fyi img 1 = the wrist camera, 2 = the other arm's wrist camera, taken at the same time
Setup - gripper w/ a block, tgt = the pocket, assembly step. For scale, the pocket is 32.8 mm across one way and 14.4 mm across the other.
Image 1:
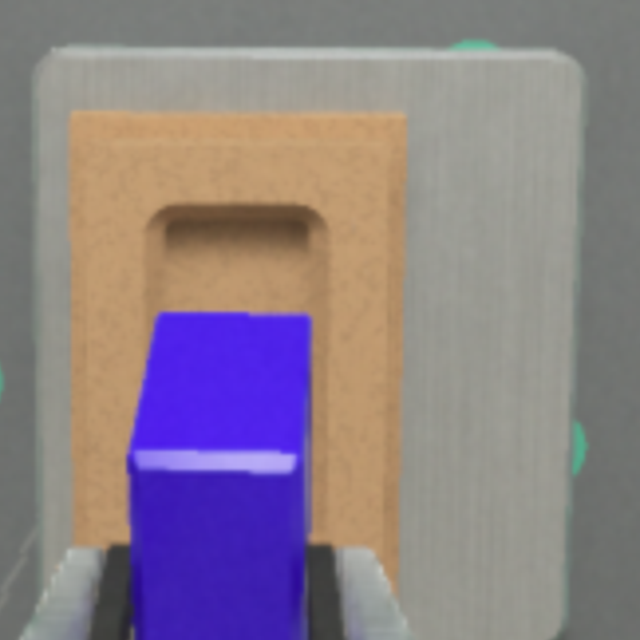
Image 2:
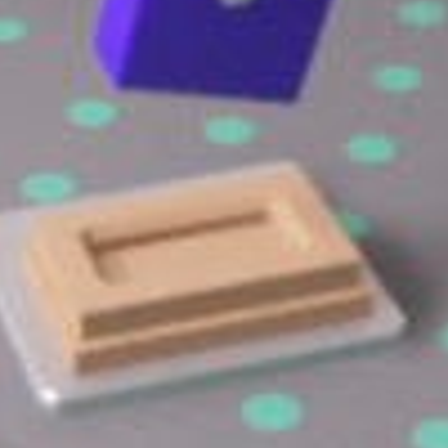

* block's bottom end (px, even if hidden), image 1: (236, 470)
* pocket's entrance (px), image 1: (236, 387)
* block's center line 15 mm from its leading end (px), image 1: (224, 574)
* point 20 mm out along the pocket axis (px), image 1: (235, 444)
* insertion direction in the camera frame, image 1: [0.00, -0.18, 0.98]
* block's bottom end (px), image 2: (194, 79)
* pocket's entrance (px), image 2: (194, 238)
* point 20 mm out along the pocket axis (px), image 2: (194, 128)
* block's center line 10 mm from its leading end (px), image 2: (212, 19)
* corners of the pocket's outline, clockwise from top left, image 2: (87, 233), (272, 198), (302, 243), (112, 279)
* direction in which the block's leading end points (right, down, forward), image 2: [-0.25, 0.68, 0.69]
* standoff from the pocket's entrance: 28 mm
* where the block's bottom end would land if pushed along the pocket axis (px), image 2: (193, 237)
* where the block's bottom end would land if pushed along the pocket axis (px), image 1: (238, 387)
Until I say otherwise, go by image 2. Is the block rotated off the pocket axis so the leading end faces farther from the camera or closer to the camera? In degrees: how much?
2° closer
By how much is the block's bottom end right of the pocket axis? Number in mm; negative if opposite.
0
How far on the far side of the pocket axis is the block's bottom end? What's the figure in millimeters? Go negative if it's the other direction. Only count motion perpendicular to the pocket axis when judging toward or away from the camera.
0
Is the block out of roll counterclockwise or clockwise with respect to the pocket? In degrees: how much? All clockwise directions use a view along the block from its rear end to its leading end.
0°
